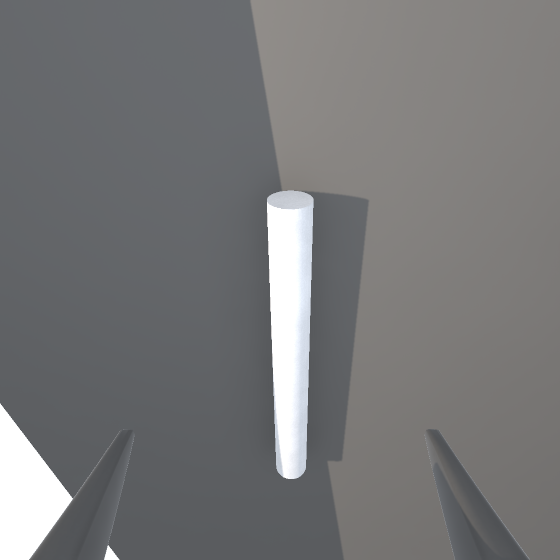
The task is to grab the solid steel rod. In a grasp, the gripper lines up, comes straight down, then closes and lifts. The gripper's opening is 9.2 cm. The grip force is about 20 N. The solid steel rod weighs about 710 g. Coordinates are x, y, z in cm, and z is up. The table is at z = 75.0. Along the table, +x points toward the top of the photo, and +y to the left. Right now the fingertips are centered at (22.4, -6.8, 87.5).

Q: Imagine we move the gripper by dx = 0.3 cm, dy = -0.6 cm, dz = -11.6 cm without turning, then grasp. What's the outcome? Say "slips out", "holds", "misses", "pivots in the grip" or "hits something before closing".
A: pivots in the grip

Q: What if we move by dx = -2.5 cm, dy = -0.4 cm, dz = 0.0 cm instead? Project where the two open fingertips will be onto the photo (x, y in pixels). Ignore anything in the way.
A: (157, 479) and (422, 479)

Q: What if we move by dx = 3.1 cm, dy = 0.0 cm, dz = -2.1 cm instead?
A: (134, 315) and (424, 316)

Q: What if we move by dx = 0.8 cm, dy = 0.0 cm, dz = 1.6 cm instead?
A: (112, 464) and (446, 464)

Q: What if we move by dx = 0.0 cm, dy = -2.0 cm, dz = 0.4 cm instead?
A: (197, 442) and (494, 442)
